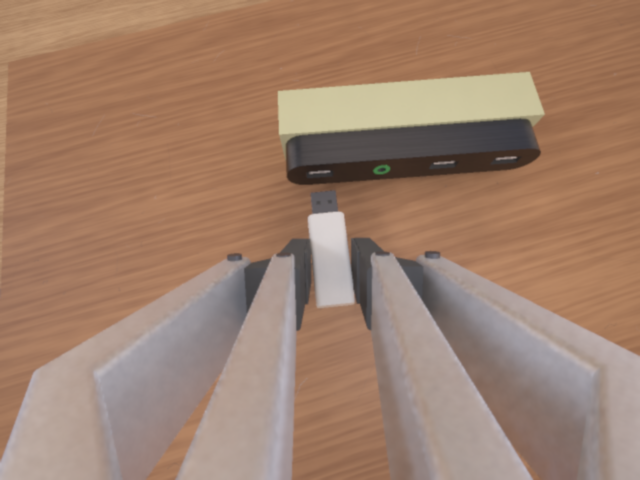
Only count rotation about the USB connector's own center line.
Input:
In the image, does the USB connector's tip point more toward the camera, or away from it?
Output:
away
